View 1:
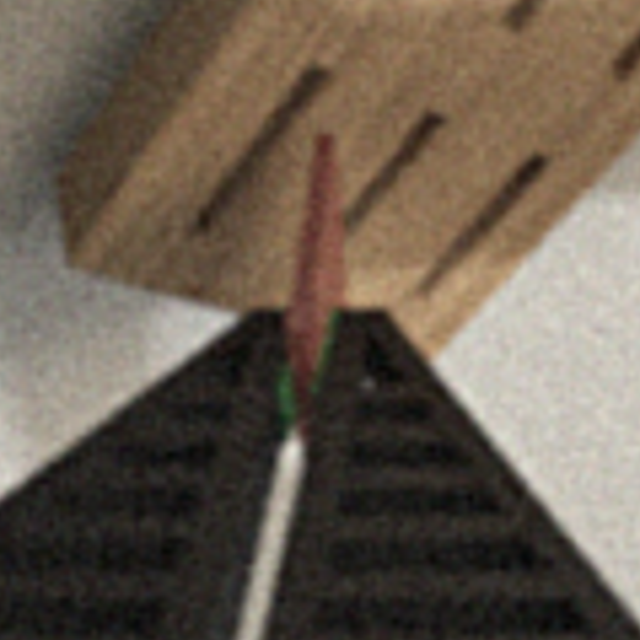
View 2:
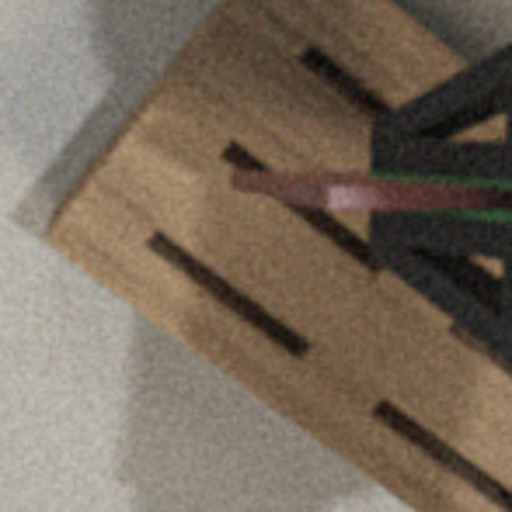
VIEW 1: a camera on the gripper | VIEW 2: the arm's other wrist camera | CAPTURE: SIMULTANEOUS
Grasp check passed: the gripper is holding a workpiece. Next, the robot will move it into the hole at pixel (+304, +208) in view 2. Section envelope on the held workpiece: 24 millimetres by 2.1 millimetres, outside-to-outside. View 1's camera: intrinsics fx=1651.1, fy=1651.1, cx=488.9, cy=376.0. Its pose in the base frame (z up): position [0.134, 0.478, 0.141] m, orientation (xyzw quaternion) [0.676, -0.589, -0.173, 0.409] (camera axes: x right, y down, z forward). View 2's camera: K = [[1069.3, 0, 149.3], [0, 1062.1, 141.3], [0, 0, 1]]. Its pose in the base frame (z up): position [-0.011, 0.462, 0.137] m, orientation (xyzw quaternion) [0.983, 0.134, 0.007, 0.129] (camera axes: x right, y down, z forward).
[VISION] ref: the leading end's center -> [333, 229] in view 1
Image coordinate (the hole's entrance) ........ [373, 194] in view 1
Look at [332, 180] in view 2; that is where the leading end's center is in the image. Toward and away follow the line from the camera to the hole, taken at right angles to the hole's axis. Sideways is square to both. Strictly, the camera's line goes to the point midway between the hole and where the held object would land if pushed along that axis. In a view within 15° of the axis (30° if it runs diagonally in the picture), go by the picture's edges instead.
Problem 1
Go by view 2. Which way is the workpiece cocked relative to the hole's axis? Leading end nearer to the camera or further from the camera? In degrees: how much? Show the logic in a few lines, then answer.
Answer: Leading end at [332, 180]
30 mm back along its center line: [452, 196]
If it were straight, that would be at [382, 279]
The difference has a component of 44.4 px nearer to the camera
At about 10.72 px/mm, that's 44.4 / 10.72 = 4.1 mm
Its rear end leans asin(4.1 / 30) = 8° that way, so its leading end points further from the camera
Answer: 8° further
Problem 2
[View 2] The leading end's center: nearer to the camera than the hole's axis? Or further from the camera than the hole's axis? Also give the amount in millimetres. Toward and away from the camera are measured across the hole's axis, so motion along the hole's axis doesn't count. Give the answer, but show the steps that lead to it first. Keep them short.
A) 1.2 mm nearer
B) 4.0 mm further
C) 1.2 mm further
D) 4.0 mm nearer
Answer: View 2: leading end at [332, 180], hole at [304, 208]
View 1: leading end at [333, 229], hole at [373, 194]
Let g be the gap along the axis, d the offset away from view 2's camera, and s the offset to the right in view 2
s ≈ 4.3 mm
In view 2 it looks -1.9 mm out along the axis: 0.34 g + 0.94 d - 0.05 s = -1.9
In view 1 it looks 2.3 mm out along the axis: 0.71 g - 0.2 d - 0.67 s = 2.3
Solving: g = 6.2 mm, d = -4.0 mm
Answer: D
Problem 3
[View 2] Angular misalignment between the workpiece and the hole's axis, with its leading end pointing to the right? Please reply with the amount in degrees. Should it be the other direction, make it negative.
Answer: -16
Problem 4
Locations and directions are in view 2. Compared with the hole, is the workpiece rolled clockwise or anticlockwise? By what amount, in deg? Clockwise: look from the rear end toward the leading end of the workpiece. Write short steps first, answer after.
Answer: Across its leading end, its midline runs from [332, 189] to [332, 171]
Matched to the hole, that would run from [327, 187] to [337, 173]
So it's rolled about 36° anticlockwise
Answer: 36° anticlockwise
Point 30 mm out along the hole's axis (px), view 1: [436, 406]
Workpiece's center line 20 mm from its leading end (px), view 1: [318, 349]
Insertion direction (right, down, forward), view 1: [-0.25, -0.76, 0.61]
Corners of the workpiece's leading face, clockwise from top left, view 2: [230, 170], [431, 172], [431, 190], [230, 188]
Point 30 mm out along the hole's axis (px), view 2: [342, 308]
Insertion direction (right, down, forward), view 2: [0.02, -0.25, 0.97]
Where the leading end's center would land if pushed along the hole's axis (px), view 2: [325, 165]
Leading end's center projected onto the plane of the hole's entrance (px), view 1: [322, 189]
